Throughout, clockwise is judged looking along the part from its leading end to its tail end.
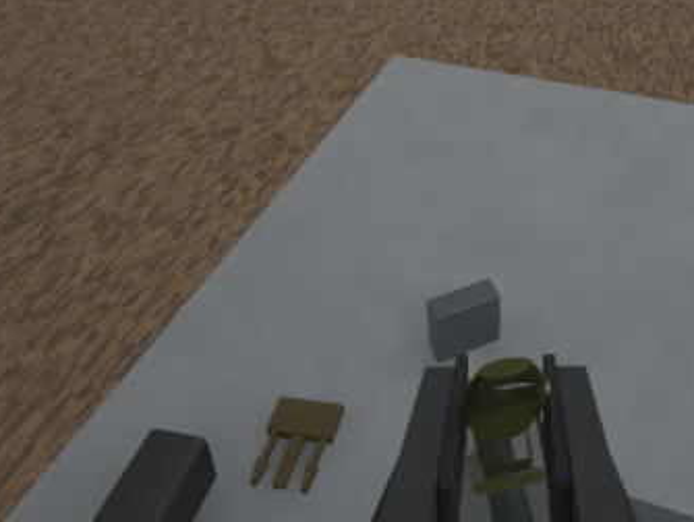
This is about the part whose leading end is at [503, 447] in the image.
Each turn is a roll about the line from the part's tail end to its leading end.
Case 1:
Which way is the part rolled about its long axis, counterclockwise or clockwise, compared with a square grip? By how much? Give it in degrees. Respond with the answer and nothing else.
10.0 degrees clockwise
